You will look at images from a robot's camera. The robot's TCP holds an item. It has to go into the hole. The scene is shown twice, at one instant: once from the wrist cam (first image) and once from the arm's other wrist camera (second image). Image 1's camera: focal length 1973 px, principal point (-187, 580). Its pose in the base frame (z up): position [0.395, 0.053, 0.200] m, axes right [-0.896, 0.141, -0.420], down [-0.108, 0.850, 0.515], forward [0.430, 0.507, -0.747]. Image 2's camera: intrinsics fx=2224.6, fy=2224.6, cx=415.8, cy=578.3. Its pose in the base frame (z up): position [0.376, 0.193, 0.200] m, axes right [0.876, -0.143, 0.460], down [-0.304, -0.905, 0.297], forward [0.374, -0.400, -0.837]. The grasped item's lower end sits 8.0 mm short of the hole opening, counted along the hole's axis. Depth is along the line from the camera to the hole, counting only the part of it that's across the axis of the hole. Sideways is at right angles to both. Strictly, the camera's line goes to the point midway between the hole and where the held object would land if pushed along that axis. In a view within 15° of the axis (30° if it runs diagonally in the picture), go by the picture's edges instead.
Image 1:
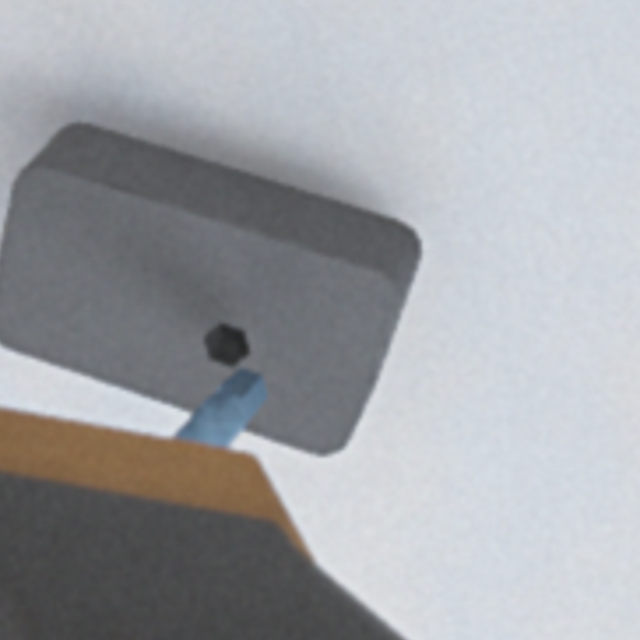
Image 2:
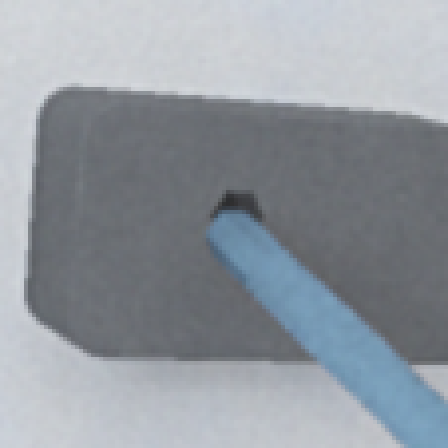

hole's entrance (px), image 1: (226, 345)
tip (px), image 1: (246, 388)
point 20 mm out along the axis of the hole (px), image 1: (173, 432)
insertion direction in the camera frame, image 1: [0.42, -0.52, 0.75]
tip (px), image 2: (228, 233)
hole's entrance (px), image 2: (237, 217)
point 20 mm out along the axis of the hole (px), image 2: (331, 255)
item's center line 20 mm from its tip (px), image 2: (323, 325)
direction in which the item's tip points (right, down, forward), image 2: [-0.44, -0.48, 0.75]
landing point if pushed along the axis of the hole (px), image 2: (194, 218)
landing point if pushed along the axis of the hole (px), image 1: (265, 355)

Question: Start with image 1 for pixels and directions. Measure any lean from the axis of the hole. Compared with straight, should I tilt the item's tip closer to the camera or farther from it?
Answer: Closer to the camera.

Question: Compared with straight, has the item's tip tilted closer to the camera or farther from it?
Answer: Farther from the camera.

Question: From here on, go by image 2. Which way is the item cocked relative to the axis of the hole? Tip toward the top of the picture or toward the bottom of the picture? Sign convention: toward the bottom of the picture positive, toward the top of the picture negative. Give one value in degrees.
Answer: -11

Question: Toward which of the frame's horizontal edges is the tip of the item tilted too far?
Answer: Toward the top edge
